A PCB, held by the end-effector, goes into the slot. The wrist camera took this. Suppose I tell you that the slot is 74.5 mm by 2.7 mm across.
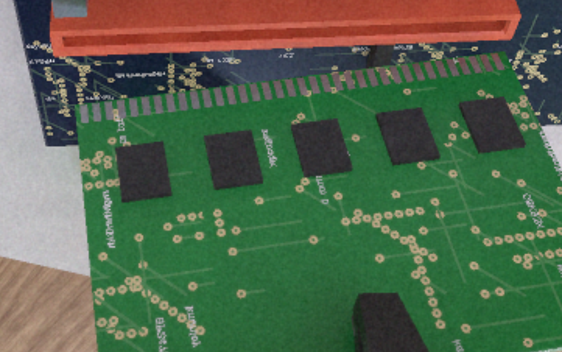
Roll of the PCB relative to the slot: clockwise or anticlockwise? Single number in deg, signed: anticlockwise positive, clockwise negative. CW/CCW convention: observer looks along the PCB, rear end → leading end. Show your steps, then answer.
Across its leading end, its midline runs from (84, 105) to (494, 54)
Matched to the slot, that would run from (84, 105) to (494, 54)
So it's rolled about 0°
So: 0
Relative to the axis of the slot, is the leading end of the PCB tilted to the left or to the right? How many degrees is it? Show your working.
Leading end at (294, 79)
30 mm back along its center line: (340, 239)
If it were straight, that would be at (319, 240)
The difference has a component of 21.0 px to the right
At about 6.87 px/mm, that's 21.0 / 6.87 = 3.1 mm
Its rear end leans asin(3.1 / 30) = 6° that way, so its leading end points to the left
So: Left, 6°
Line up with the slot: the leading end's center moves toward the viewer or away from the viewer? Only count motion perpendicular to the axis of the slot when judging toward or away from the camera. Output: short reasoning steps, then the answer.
Leading end at (294, 79), slot at (286, 35)
Gap along the axis ≈ 5.6 mm
Pushed straight in, it lands at (290, 54)
Its miss has a component of 18.9 px away from the viewer
Scale that way ≈ 3.79 px/mm
Offset = 18.9 / 3.79 = 5.0 mm
So: Toward
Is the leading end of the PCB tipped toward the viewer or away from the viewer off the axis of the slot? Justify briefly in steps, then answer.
If it were straight, the PCB would be seen about 52° from end-on
It's seen about 54° from end-on
Its rear end leans 54 - 52 = 2° away from the viewer, so its leading end points toward the viewer
So: Toward
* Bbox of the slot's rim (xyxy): [65, 22, 505, 49]
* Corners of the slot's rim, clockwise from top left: (65, 38), (505, 22), (500, 32), (66, 49)
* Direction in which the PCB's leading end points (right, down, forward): [-0.16, -0.77, 0.62]
